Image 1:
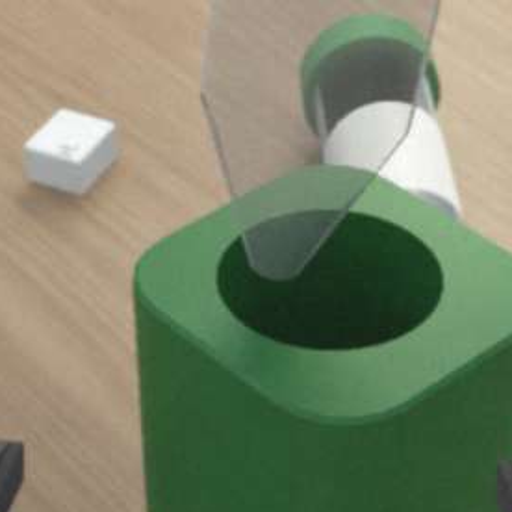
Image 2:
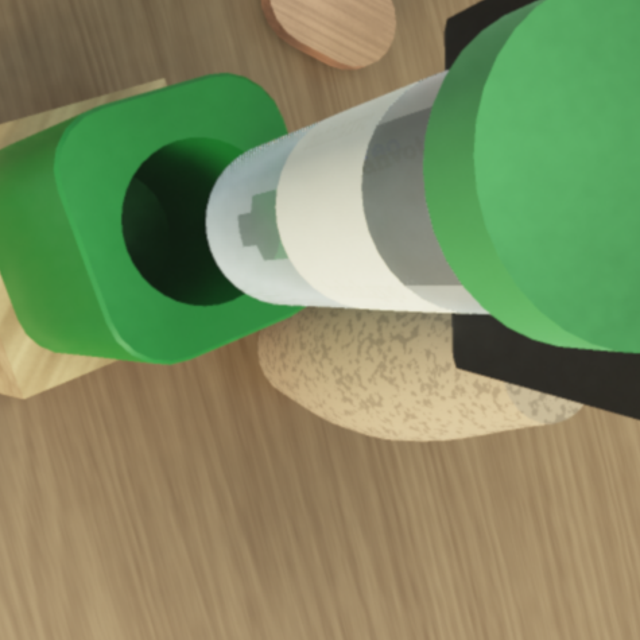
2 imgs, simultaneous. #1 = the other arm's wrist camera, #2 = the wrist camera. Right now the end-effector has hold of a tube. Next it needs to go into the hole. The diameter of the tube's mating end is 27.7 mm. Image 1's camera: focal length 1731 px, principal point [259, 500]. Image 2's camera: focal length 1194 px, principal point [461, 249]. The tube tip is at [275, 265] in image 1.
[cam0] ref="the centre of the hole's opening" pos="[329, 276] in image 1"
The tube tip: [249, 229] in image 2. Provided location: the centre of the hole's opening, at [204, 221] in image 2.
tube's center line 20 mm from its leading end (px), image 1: [299, 137]
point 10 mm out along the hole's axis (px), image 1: [332, 218]
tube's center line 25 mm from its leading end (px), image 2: [287, 223]
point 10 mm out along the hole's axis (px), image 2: [226, 218]
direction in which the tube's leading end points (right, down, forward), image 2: [-0.42, 0.03, 0.91]
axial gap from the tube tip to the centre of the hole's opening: 3.1 mm
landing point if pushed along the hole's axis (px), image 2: [242, 230]
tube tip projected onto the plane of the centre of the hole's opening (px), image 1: [274, 283]

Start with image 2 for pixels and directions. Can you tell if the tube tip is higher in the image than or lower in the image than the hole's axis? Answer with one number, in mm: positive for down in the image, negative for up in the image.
+2.6

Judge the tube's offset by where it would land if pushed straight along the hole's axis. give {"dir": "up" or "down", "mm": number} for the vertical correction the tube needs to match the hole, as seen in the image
{"dir": "up", "mm": 2.6}

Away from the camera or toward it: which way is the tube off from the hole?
away

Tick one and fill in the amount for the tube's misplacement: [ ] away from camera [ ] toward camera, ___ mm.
Away from camera, 7.3 mm

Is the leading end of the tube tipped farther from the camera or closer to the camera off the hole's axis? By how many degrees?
10° farther

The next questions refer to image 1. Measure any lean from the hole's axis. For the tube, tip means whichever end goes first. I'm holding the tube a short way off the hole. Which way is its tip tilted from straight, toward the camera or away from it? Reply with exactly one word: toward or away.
toward
